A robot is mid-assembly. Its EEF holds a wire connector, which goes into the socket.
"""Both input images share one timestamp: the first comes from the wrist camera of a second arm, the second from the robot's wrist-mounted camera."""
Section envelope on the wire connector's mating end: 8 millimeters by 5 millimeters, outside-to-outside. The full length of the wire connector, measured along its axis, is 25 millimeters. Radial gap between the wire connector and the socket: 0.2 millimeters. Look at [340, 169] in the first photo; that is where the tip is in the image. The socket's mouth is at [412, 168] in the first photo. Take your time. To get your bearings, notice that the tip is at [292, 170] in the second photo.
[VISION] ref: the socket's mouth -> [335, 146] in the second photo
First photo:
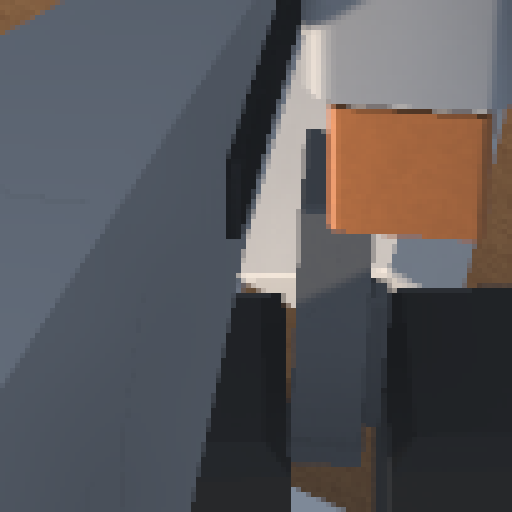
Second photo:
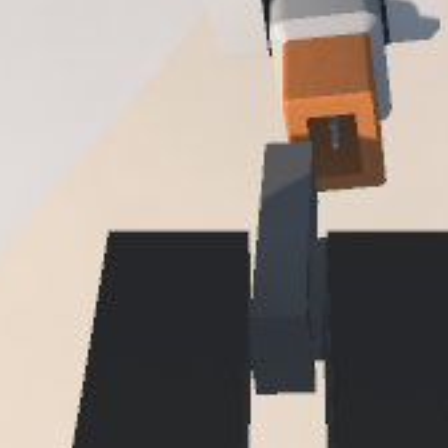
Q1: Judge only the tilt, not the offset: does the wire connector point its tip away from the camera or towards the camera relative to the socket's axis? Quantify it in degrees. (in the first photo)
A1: 1.4 degrees away
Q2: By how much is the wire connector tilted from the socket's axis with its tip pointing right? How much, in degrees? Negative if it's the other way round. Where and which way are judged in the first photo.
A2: 2.3
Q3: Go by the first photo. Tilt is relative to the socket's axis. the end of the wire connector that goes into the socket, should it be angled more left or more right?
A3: left
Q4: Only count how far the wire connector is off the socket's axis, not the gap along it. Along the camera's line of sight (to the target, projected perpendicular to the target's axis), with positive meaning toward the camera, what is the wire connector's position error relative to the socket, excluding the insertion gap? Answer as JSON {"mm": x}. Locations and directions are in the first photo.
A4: {"mm": -1.5}
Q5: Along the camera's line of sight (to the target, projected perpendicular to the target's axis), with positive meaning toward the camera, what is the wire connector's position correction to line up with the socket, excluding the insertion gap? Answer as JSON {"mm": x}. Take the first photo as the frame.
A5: {"mm": 1.5}
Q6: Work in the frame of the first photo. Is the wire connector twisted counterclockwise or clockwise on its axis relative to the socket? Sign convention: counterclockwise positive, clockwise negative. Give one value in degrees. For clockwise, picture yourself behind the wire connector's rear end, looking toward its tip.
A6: -2.4
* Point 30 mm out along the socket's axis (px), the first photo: [403, 450]
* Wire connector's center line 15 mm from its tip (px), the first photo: [331, 320]
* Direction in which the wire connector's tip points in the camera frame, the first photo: [0.02, -0.80, -0.60]
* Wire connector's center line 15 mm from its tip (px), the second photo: [286, 272]
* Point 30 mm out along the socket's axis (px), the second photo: [345, 372]
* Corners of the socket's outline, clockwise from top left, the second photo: [305, 118], [355, 113], [363, 173], [315, 178]
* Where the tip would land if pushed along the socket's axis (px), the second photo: [292, 159]
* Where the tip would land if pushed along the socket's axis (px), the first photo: [340, 150]
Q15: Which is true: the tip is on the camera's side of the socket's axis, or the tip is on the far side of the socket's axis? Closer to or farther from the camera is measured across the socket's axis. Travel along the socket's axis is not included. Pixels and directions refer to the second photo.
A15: Far side
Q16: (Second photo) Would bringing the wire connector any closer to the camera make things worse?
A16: No
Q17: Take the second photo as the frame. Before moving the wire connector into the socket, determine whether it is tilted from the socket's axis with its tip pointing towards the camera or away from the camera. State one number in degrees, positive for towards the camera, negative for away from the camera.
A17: -1.3
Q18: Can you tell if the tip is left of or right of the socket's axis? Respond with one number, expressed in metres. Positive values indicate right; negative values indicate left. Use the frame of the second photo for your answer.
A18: -0.0047
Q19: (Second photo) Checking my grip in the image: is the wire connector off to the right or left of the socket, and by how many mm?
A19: Left, 4.7 mm
